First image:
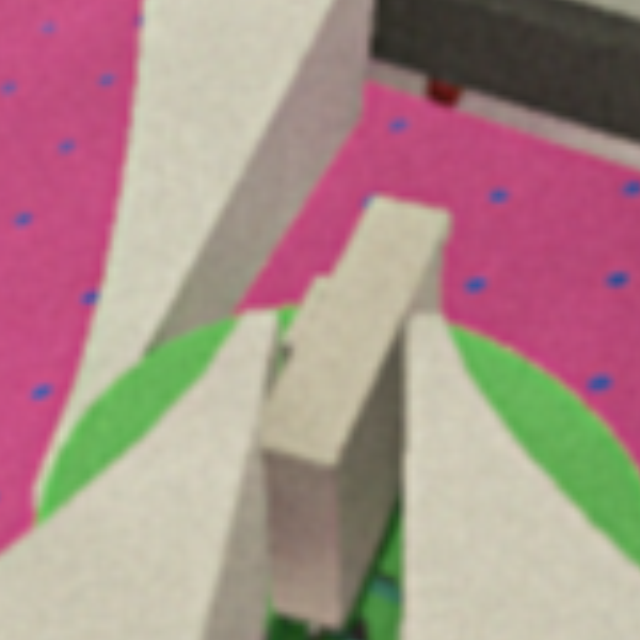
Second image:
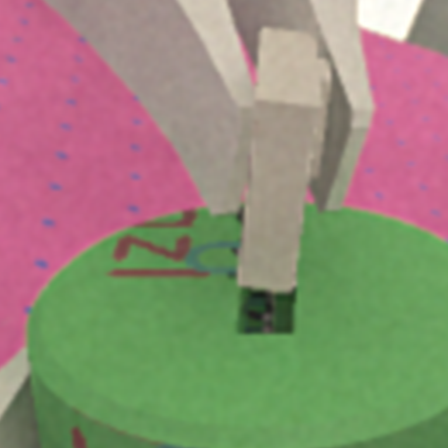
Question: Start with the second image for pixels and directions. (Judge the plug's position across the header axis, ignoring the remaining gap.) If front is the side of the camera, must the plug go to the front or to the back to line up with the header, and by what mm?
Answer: To the back, 1.8 mm.
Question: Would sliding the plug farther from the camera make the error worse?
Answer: No
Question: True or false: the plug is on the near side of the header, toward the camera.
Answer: True
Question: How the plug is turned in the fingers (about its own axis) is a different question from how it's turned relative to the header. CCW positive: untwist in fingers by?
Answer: +18°
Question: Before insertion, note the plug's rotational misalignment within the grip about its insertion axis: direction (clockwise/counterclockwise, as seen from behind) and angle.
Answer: Clockwise, 18°
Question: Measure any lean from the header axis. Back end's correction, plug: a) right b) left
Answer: b
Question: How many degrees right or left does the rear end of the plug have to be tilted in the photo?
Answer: 8° left.
